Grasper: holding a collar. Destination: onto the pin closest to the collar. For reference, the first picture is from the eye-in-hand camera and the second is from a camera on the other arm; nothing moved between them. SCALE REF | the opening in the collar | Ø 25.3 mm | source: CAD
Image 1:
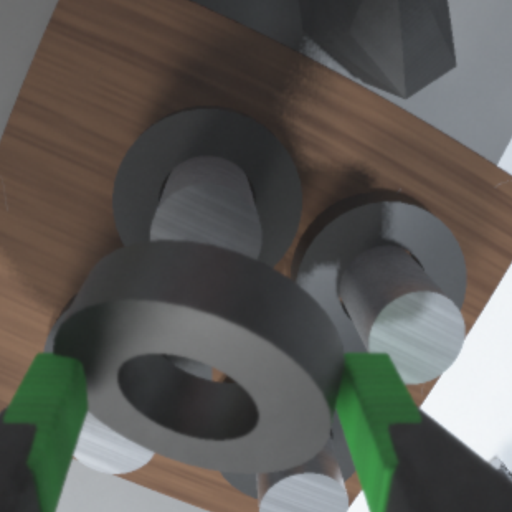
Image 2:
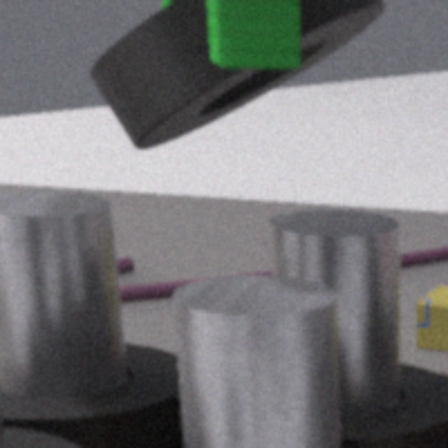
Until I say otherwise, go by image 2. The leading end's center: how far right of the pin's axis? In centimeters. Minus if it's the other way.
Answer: -1.17
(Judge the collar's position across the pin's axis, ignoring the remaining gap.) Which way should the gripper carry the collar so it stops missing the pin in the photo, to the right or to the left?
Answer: It should carry it to the right.
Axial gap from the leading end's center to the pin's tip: 2.49 cm
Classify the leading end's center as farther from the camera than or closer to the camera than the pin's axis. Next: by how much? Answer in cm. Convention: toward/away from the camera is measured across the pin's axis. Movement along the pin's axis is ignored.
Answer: 0.32 cm closer
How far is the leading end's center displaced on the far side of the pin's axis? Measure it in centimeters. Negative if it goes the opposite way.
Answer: -0.32
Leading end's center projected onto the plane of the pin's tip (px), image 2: (269, 225)
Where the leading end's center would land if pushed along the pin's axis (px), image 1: (209, 292)
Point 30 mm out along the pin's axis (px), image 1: (204, 287)
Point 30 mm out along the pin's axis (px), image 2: (330, 49)
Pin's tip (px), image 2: (334, 222)
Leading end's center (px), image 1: (209, 340)
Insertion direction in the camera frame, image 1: [0.00, -0.39, 0.92]
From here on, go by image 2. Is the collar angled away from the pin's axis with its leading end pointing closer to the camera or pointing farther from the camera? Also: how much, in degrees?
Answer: 12.4° closer
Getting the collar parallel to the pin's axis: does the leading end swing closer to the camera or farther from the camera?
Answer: Farther
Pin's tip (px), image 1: (206, 238)
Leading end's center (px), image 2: (262, 79)
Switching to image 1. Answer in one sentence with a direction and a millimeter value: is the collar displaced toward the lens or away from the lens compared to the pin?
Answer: It is displaced 12.1 mm away from the lens.
